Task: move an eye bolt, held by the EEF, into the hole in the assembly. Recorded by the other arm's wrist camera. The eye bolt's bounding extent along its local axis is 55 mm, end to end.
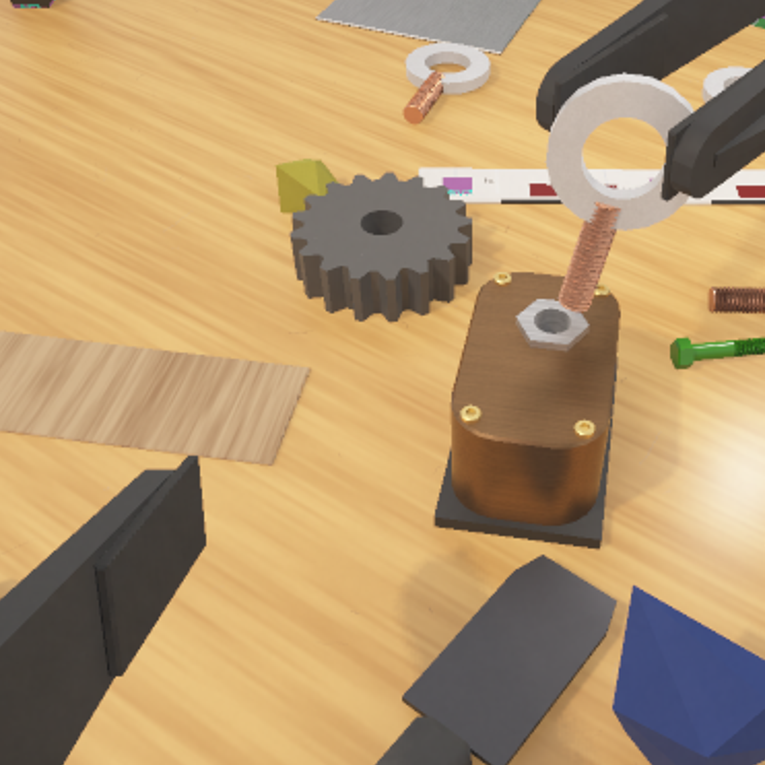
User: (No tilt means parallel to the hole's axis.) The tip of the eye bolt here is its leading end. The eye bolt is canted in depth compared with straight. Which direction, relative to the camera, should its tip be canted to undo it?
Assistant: Away from the camera
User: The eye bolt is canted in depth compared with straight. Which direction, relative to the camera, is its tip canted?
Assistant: Toward the camera
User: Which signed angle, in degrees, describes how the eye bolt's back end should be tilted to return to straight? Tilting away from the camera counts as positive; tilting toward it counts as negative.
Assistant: -8°
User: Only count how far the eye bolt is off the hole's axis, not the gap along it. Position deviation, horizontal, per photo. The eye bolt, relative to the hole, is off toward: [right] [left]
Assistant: Right
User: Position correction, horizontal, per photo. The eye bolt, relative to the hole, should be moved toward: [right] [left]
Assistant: Left
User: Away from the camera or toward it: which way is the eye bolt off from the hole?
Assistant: away
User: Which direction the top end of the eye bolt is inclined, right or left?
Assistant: It is inclined to the right.
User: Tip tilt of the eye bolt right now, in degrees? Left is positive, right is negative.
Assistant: +11°
